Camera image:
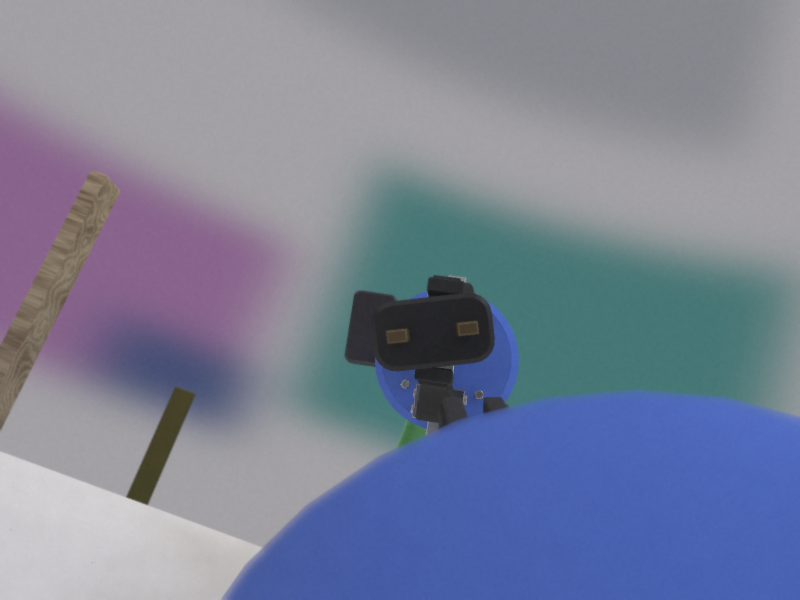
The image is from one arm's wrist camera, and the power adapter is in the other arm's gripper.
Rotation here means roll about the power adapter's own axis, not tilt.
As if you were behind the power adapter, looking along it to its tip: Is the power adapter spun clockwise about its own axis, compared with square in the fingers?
yes
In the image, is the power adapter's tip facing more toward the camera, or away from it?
toward
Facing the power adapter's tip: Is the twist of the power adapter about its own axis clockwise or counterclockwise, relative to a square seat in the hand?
counterclockwise
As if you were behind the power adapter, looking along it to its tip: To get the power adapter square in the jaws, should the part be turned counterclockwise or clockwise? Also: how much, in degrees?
counterclockwise, 14°
